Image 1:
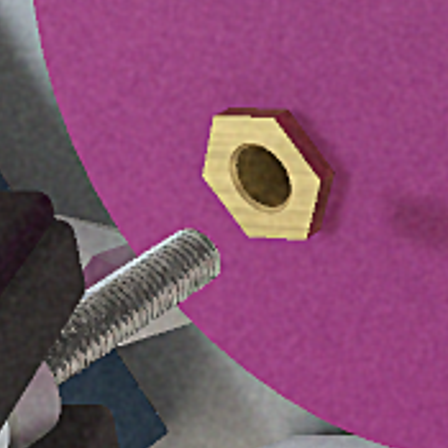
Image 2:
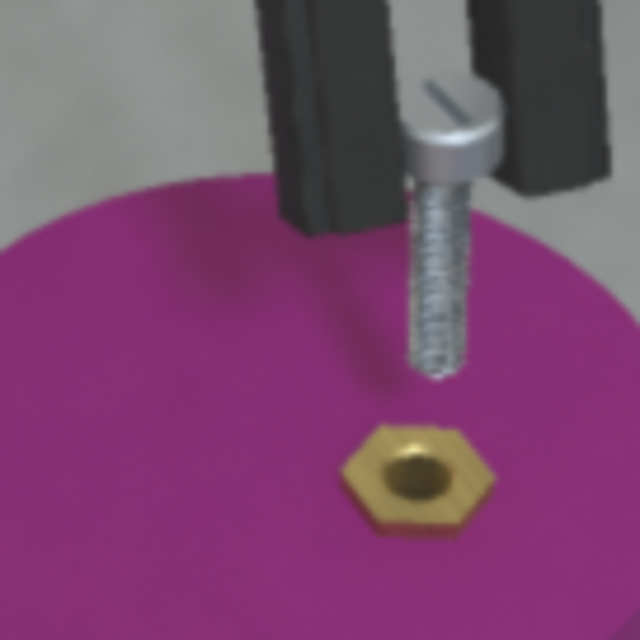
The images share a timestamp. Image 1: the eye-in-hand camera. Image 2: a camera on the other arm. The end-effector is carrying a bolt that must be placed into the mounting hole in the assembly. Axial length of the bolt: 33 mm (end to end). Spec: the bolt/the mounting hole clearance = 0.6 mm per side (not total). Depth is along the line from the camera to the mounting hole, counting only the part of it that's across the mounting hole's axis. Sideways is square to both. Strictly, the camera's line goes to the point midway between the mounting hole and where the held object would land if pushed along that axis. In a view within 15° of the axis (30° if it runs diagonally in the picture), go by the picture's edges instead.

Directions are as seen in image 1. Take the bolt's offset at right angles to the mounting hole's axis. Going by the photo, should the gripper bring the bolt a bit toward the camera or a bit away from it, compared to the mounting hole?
A bit away from the camera, 0.9 mm.

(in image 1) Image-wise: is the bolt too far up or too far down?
Too far down

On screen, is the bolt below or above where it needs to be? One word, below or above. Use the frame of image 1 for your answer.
below

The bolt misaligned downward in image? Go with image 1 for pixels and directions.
Yes

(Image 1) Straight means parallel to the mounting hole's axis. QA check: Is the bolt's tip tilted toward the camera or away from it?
The tip is tilted 3° away from the camera.
